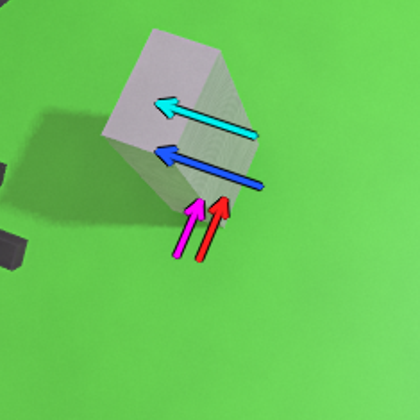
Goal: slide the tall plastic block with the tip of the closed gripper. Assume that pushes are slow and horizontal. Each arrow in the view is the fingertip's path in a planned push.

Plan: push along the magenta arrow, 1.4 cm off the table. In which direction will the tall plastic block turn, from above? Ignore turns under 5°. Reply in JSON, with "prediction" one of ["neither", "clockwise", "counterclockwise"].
{"prediction": "neither"}
